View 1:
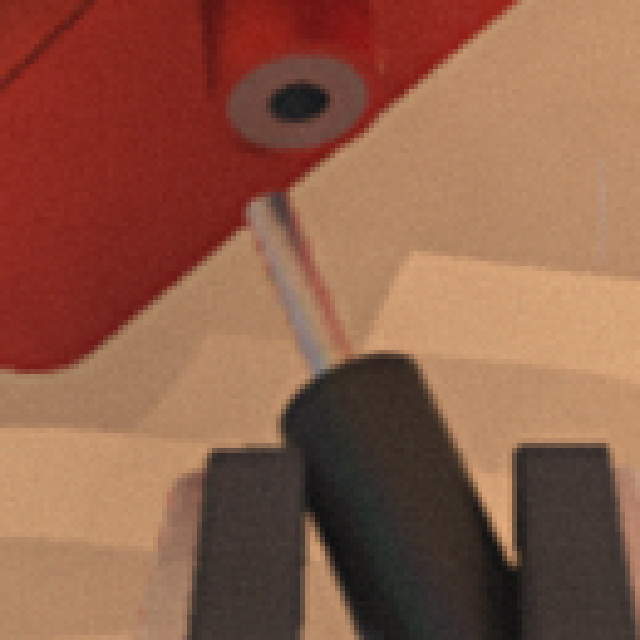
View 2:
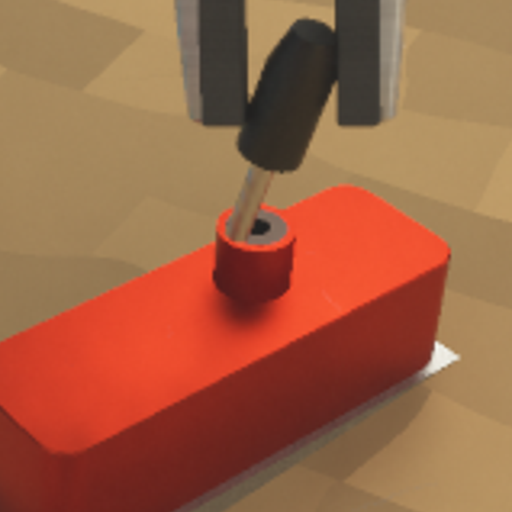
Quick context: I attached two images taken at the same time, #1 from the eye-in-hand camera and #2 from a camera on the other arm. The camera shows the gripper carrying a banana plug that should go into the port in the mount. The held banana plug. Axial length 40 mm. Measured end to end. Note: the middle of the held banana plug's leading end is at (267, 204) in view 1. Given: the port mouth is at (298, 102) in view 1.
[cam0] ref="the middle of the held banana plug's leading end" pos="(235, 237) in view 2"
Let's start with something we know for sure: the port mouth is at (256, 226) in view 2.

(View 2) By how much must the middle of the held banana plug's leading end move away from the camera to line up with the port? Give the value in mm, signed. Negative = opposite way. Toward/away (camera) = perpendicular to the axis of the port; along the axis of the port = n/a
7.7
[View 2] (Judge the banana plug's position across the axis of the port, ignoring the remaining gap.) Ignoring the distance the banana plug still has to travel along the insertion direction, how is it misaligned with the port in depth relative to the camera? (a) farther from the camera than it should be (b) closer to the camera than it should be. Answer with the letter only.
b
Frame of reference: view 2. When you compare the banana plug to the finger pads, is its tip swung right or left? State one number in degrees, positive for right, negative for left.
-21
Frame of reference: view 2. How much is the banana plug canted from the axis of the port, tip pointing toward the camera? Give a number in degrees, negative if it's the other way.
-1
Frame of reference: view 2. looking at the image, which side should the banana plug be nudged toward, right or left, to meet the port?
right
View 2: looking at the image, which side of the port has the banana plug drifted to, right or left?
left
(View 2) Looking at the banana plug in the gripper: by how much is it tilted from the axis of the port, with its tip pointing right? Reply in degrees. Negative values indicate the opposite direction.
-14
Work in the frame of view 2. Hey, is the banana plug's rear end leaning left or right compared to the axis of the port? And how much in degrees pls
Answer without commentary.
right, 14°
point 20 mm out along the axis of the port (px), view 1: (330, 333)
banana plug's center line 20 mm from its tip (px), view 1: (361, 427)
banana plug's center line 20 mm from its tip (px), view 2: (273, 140)
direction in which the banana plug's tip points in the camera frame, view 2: [-0.27, 0.75, 0.60]
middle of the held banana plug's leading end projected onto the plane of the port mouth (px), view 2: (234, 252)
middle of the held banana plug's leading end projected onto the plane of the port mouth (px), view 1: (263, 172)
